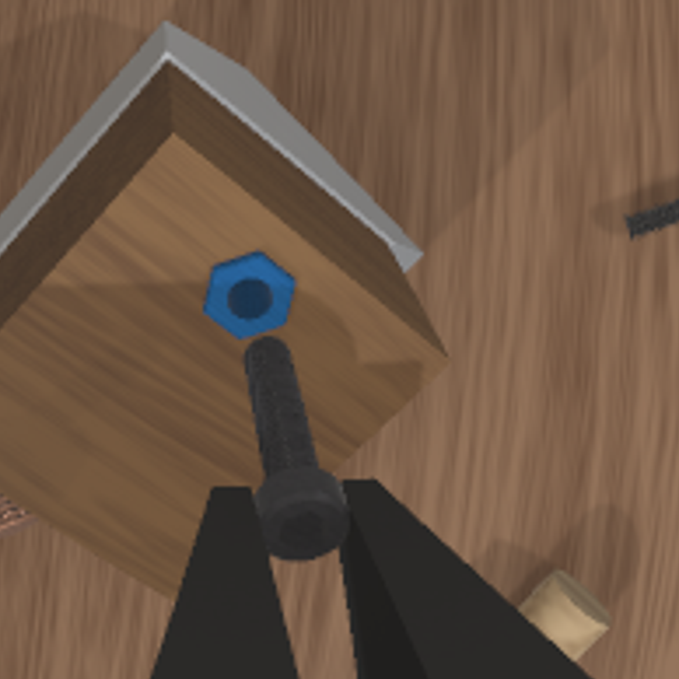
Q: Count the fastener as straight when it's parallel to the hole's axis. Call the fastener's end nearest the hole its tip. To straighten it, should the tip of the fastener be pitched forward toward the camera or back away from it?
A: The tip should be pitched back away from the camera.
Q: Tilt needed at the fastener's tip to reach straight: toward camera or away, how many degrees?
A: Away, 3°
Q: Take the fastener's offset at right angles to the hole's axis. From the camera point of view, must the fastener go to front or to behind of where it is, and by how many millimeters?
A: To behind, 2.5 mm
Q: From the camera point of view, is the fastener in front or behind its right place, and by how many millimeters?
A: In front, 2.5 mm
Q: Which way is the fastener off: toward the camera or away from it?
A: Toward the camera, 2.5 mm.
